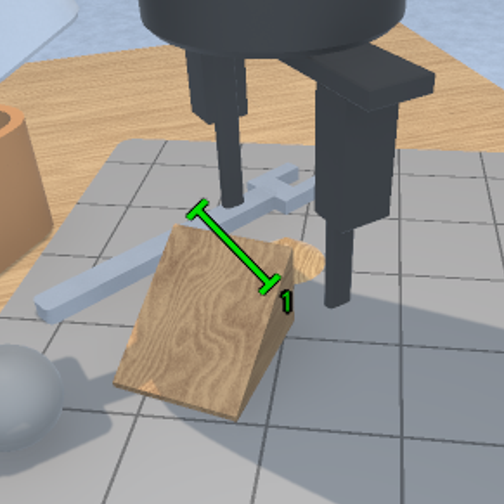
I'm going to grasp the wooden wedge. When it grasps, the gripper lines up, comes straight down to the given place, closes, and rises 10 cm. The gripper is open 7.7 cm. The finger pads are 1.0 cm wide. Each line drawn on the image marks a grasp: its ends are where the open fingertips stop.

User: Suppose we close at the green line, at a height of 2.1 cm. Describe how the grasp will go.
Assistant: A finger hits the wooden wedge on the way in.
